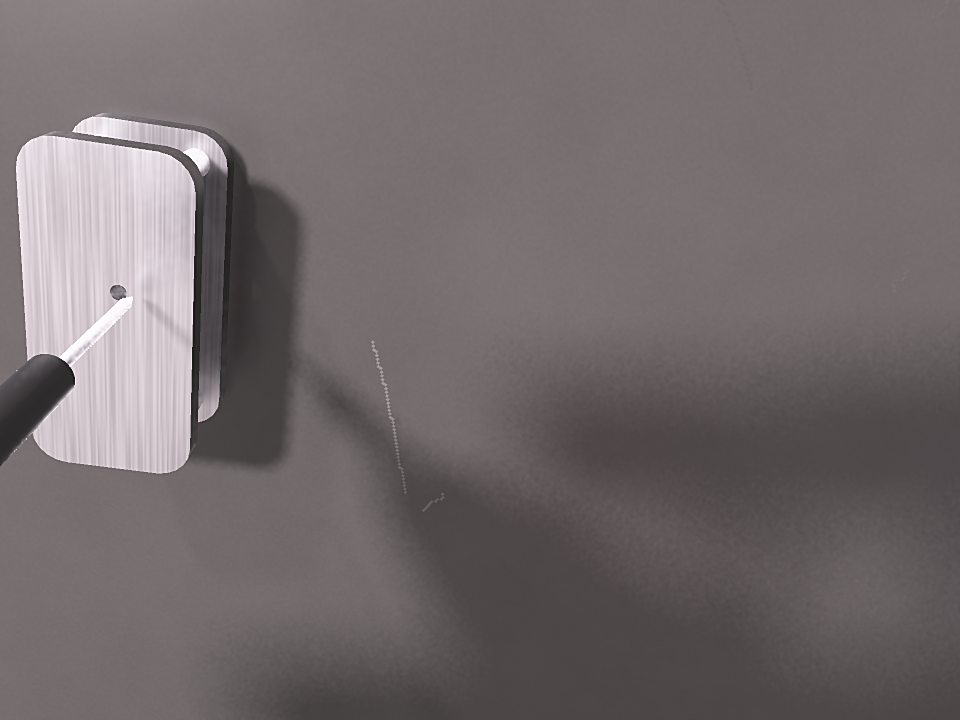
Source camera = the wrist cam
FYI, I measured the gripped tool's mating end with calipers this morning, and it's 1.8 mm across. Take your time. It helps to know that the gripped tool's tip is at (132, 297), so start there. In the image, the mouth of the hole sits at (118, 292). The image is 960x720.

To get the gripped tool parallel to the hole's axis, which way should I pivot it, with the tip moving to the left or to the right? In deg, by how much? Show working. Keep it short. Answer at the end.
Tip at (132, 297)
30 mm back along its center line: (45, 380)
If it were straight, that would be at (47, 377)
The difference has a component of 3.0 px to the left
At about 7.89 px/mm, that's 3.0 / 7.89 = 0.4 mm
Its tail end leans asin(0.4 / 30) = 1° that way, so its tip points to the right
Answer: Left, 1°
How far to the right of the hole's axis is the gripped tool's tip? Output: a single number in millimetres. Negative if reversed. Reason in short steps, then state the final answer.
Tip at (132, 297), hole at (118, 292)
Gap along the axis ≈ 2.0 mm
Pushed straight in, it lands at (136, 293)
Its miss has a component of 18.1 px to the right
Scale that way ≈ 6.25 px/mm
Offset = 18.1 / 6.25 = 2.9 mm
Answer: +2.9
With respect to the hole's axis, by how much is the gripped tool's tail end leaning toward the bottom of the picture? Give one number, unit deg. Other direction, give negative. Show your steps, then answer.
Tip at (132, 297)
30 mm back along its center line: (45, 380)
If it were straight, that would be at (47, 377)
The difference has a component of 3.5 px toward the bottom of the picture
At about 7.3 px/mm, that's 3.5 / 7.3 = 0.5 mm
Its tail end leans asin(0.5 / 30) = 1° that way, so its tip points toward the top of the picture
Answer: +1
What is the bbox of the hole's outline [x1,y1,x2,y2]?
[110, 284, 126, 300]
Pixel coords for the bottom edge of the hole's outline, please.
(119, 300)
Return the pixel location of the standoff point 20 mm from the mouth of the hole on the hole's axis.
(65, 340)
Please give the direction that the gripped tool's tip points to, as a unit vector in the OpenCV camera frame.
[0.01, -0.42, 0.91]
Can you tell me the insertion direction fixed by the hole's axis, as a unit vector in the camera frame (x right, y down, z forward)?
[-0.01, -0.40, 0.91]
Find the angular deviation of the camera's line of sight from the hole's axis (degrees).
29°
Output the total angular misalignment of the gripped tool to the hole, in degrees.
1°
